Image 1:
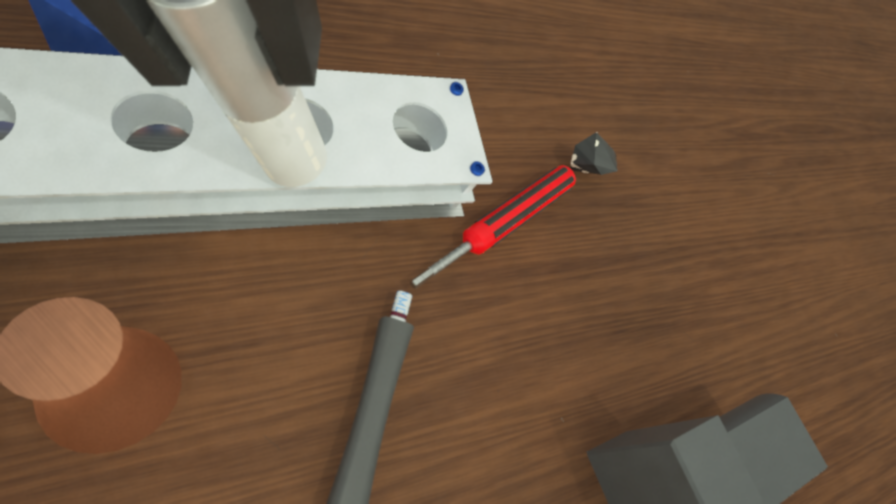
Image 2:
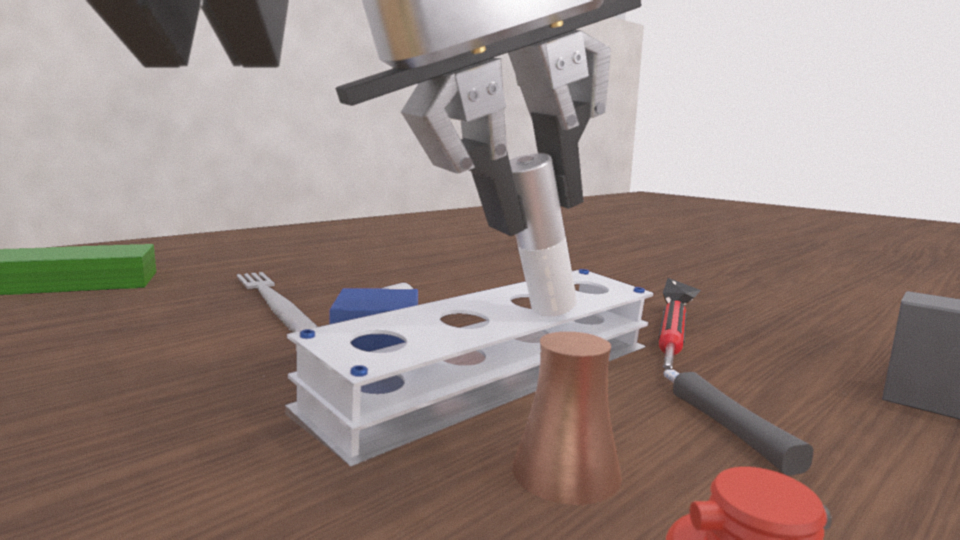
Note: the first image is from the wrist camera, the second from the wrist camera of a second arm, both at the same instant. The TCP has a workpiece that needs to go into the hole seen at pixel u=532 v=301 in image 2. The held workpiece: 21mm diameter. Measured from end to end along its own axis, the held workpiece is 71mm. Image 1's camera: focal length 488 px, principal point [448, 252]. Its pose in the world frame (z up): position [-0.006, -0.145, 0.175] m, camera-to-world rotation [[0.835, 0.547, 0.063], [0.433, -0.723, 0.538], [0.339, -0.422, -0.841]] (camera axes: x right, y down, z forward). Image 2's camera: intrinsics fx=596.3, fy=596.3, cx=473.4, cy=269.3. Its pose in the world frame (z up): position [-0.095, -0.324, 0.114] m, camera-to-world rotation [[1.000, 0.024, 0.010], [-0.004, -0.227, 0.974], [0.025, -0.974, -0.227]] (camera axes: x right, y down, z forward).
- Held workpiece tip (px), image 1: [295, 159]
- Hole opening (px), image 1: [301, 123]
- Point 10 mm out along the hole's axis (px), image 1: [304, 106]
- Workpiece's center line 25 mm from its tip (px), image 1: [269, 111]
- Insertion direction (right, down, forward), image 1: [-0.36, 0.34, 0.87]
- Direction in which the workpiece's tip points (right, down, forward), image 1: [0.00, 0.36, 0.93]
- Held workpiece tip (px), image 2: [554, 304]
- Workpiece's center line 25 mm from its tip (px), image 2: [544, 257]
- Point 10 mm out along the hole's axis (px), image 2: [534, 282]
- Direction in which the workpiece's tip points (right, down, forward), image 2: [0.23, 0.86, 0.45]
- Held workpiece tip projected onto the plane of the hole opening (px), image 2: [553, 314]
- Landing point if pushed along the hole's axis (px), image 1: [294, 166]
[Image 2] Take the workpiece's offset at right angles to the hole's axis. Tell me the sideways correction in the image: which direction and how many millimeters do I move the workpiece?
Left, 10.3 mm
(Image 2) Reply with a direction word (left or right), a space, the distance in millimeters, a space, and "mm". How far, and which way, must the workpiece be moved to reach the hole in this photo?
left 10.3 mm
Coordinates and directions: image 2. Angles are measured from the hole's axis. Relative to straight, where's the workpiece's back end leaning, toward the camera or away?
It's leaning toward the camera.
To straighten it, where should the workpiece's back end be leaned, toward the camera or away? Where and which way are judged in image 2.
It should be leaned away from the camera.
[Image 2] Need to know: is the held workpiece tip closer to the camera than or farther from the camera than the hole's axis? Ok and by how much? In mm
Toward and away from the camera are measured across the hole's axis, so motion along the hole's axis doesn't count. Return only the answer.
14.0 mm closer
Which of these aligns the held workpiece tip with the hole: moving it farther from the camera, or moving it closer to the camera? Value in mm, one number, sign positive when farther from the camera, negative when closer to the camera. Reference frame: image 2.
+14.0
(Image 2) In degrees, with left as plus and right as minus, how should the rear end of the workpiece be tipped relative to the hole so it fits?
-16°
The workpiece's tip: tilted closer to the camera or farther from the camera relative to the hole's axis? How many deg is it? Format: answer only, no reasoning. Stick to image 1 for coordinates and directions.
1° farther
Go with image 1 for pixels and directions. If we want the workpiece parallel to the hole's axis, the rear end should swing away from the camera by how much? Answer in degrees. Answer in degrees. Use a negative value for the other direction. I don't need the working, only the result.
+1
